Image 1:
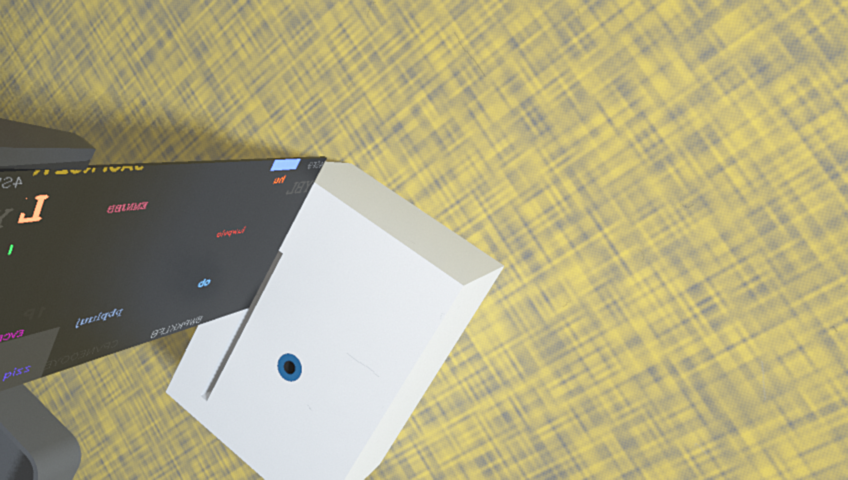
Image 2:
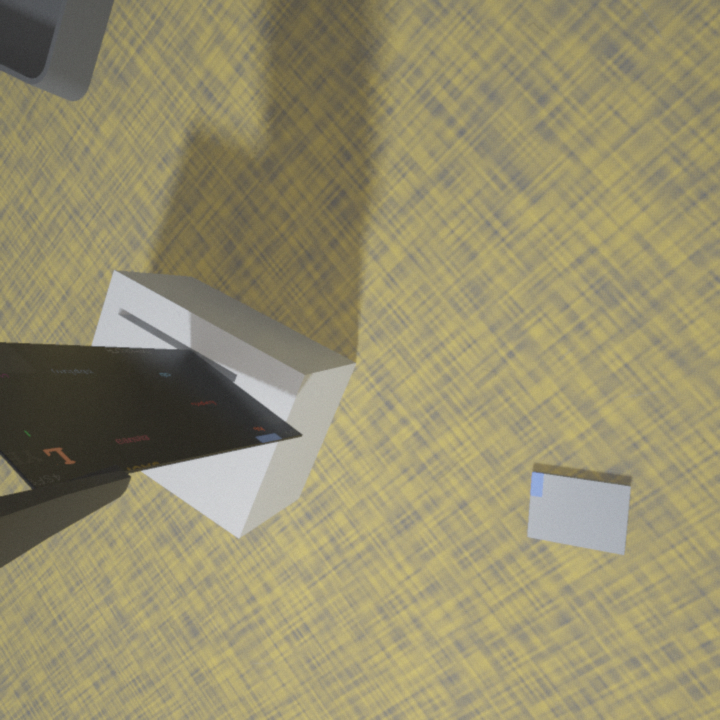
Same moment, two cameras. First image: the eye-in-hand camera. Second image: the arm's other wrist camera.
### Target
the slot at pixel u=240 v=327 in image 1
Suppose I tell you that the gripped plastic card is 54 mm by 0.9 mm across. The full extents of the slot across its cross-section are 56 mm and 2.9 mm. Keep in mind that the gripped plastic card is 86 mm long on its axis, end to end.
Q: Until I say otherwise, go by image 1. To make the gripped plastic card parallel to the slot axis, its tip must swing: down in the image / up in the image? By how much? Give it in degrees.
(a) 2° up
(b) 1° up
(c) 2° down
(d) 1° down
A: c
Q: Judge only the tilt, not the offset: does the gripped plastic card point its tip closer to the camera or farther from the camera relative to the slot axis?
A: Closer
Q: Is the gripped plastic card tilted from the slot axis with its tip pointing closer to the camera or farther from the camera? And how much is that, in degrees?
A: Closer, 7°
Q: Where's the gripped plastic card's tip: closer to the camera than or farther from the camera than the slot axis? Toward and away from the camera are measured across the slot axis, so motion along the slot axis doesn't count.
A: Closer
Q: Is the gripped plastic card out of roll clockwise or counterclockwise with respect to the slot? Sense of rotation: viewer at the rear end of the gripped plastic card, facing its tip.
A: Clockwise
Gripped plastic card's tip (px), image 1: (285, 236)
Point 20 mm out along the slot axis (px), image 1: (194, 342)
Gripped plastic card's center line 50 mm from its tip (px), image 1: (134, 267)
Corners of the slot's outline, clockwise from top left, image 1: (275, 247), (283, 253), (206, 401), (200, 395)
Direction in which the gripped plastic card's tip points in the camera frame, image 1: [0.45, -0.14, 0.88]
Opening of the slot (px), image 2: (175, 343)
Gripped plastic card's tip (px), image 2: (243, 390)
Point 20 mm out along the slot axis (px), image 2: (132, 346)
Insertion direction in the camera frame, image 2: [0.36, -0.08, 0.93]
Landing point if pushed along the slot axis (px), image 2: (248, 389)
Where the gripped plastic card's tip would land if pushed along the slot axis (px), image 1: (291, 235)
